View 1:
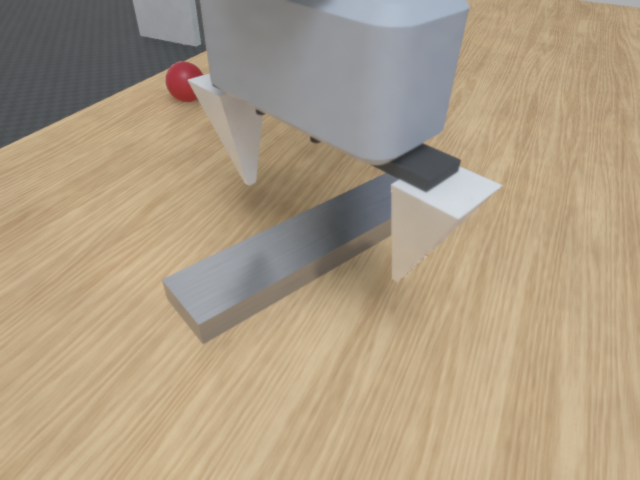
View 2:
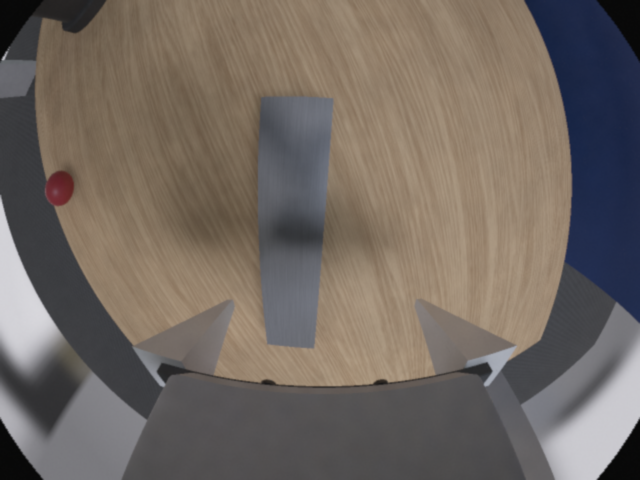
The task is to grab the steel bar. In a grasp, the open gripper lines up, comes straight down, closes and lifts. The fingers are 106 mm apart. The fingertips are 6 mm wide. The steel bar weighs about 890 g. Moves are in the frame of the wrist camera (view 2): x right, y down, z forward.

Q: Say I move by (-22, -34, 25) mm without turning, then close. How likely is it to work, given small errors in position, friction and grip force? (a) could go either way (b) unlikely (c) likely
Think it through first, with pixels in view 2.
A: Open fingertips: (216, 244) and (371, 243)
Their height above the table: 9 mm
Way in: clear.
The fingers overlap it by 7 mm from their tips.
Width at the pads: 40 mm
Once gripped, the pads press on it about 5° from head-on.
Weight: about 890 g
Center of mass: (291, 244), 1 mm horizontally from the middle of where it's gripped
The pads can hold that.
Answer: c

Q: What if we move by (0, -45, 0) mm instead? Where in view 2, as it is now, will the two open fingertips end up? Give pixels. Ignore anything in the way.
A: (231, 225) and (417, 224)

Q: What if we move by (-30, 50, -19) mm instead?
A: (188, 381) and (365, 397)

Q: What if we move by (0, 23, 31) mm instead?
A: (251, 322) and (396, 321)

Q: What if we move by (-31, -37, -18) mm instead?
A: (169, 240) and (372, 238)

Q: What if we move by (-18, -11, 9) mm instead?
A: (212, 280) and (382, 282)

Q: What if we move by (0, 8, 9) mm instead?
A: (239, 311) and (408, 311)

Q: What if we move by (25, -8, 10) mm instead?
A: (278, 288) and (444, 284)

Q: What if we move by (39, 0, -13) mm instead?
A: (296, 313) and (479, 301)
